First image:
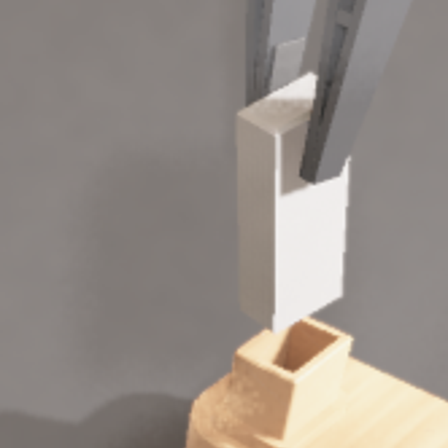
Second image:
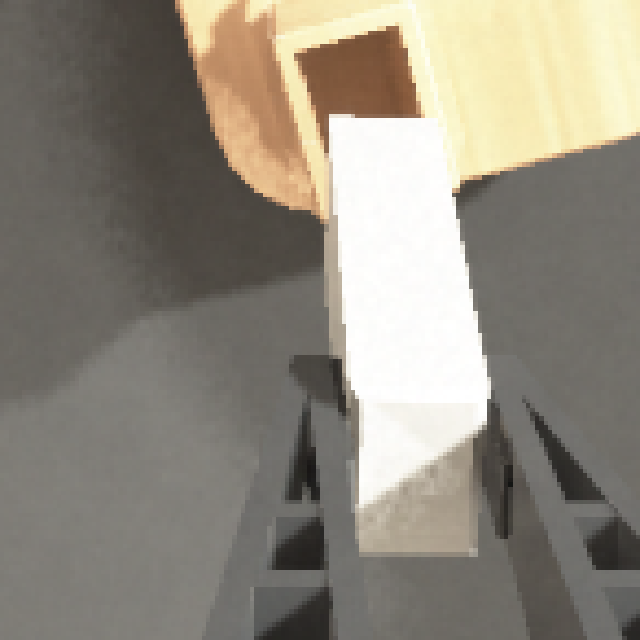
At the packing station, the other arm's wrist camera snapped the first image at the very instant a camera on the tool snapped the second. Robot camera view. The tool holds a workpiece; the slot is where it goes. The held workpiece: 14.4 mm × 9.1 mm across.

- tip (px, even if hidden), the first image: (289, 306)
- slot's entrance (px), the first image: (293, 344)
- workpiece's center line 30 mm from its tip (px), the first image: (293, 153)
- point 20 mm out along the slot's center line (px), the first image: (315, 245)
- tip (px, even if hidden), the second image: (379, 186)
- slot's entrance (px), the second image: (367, 116)
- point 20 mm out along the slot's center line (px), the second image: (385, 189)
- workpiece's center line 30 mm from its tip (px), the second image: (405, 397)
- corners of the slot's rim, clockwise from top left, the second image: (292, 52), (399, 23), (440, 178), (335, 206)
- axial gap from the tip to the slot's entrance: 9 mm
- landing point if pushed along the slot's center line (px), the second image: (370, 152)
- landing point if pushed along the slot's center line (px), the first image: (280, 351)
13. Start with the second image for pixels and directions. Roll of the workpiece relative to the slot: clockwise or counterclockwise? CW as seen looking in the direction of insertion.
clockwise
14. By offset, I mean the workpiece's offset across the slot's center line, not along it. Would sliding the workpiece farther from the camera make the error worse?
Yes
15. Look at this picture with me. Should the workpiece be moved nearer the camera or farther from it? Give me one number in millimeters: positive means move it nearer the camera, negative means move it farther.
+3 mm
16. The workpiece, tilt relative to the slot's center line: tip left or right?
right
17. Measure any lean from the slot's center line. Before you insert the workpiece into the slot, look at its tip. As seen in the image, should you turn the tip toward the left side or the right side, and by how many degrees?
The left side, 3 degrees
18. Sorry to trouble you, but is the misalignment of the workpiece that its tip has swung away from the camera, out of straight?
No
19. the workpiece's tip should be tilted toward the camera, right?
no
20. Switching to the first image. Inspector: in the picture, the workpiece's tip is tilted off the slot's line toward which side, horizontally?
Right
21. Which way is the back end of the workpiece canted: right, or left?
It's canted left.
